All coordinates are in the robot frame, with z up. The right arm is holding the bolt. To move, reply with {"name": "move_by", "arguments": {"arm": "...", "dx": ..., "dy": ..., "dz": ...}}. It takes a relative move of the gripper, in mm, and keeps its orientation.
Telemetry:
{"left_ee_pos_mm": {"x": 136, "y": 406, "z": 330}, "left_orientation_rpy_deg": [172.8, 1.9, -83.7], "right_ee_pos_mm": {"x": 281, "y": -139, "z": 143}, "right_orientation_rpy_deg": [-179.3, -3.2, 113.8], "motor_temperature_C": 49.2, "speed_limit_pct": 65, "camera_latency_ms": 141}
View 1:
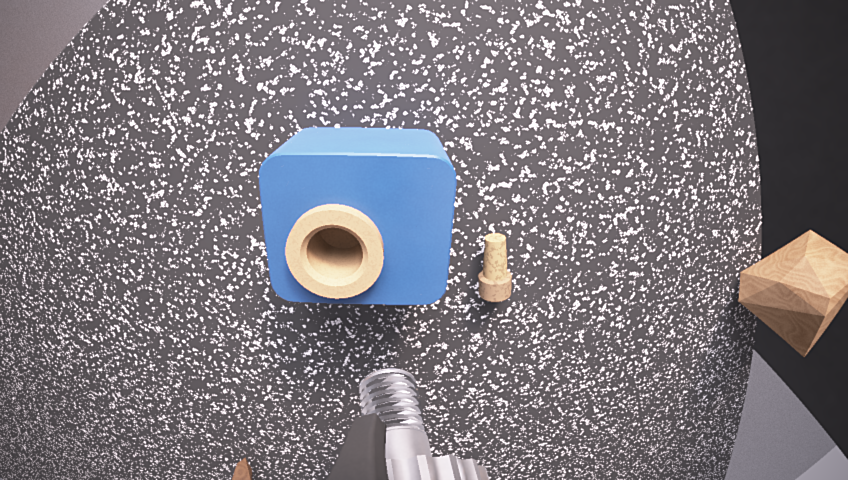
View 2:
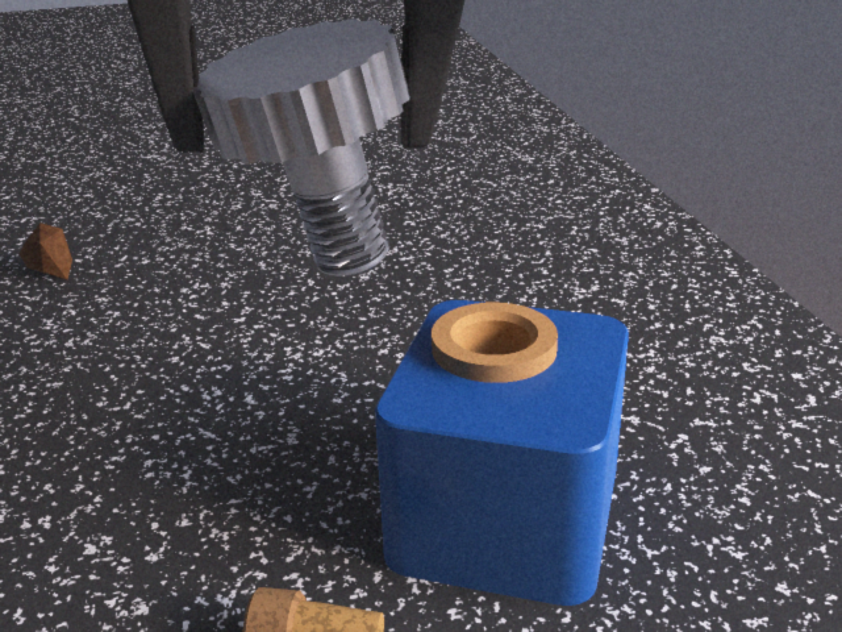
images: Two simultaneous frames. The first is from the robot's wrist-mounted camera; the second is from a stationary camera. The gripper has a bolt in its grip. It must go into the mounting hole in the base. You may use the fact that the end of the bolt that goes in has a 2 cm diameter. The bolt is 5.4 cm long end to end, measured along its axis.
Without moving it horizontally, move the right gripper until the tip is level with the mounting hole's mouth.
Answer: {"name": "move_by", "arguments": {"arm": "right", "dx": 0, "dy": 0, "dz": -29}}
